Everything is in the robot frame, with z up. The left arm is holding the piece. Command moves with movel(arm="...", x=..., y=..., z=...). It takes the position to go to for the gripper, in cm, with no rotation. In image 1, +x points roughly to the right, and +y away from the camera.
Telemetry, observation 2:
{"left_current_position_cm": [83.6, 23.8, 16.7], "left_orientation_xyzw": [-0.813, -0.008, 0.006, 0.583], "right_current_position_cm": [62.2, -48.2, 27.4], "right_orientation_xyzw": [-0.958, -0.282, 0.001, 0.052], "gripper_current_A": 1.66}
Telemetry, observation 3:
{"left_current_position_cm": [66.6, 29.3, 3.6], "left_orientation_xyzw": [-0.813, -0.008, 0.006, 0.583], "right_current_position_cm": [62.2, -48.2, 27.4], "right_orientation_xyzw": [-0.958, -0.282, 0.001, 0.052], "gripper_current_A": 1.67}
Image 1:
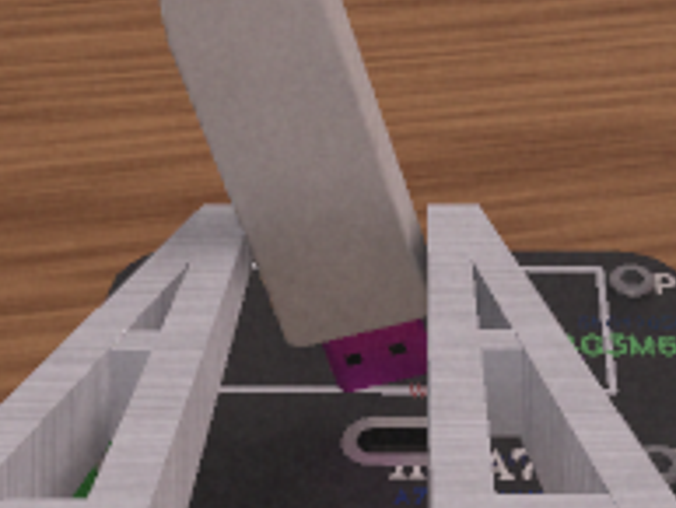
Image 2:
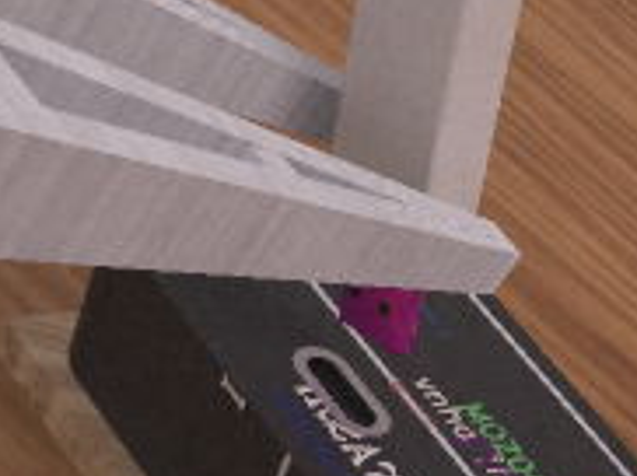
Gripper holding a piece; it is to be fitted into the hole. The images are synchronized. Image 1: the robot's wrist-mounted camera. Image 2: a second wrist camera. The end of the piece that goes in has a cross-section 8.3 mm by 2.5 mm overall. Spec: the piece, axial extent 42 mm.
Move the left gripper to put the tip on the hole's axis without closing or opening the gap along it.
movel(arm="left", x=66.8, y=29.0, z=3.6)

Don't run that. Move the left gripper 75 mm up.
movel(arm="left", x=66.6, y=29.3, z=11.1)
